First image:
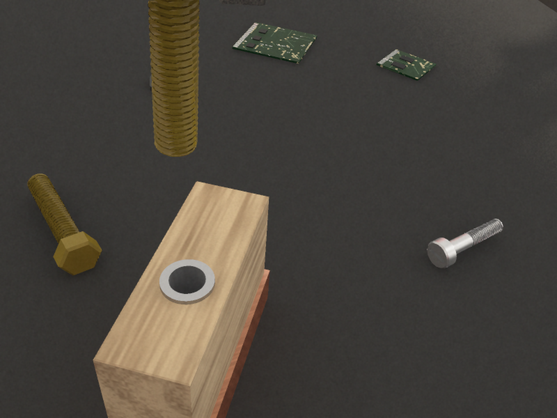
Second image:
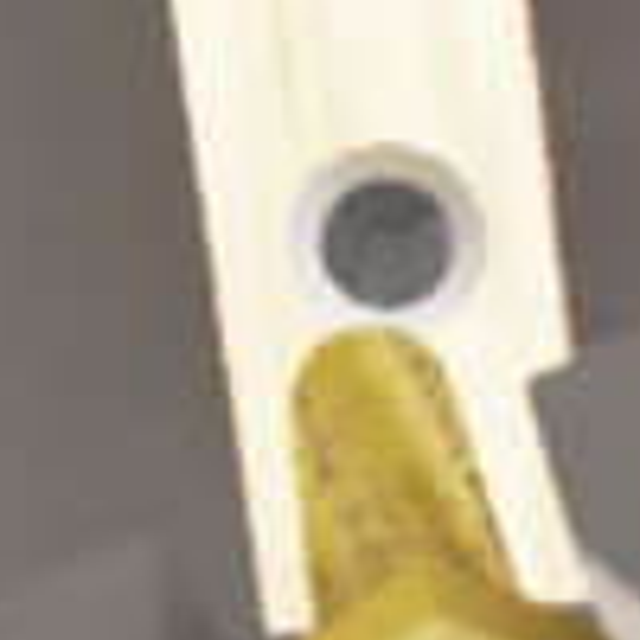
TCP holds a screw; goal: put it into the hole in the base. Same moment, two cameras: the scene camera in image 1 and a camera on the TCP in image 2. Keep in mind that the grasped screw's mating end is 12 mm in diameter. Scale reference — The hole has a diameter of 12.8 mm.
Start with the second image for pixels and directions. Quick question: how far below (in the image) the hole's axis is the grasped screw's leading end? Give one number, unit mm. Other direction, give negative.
0.3

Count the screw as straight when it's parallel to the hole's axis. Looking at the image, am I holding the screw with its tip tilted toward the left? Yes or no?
Yes

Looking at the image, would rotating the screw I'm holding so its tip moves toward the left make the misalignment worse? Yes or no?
Yes

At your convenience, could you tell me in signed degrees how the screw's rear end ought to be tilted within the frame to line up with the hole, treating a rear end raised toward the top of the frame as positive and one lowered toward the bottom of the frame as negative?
+3.1°

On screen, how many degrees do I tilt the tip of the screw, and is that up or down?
3.1°, down
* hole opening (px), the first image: [187, 279]
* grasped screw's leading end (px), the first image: [176, 143]
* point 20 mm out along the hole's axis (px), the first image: [184, 238]
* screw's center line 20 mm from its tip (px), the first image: [175, 84]
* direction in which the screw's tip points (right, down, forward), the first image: [-0.11, 0.68, 0.72]
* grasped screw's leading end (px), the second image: [370, 399]
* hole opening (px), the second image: [386, 245]
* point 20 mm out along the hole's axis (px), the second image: [384, 288]
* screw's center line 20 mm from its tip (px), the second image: [391, 493]
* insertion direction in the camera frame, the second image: [0.11, -0.20, 0.97]
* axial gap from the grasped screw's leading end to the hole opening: 57.4 mm
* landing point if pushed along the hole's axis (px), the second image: [379, 248]
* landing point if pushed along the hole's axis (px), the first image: [185, 279]
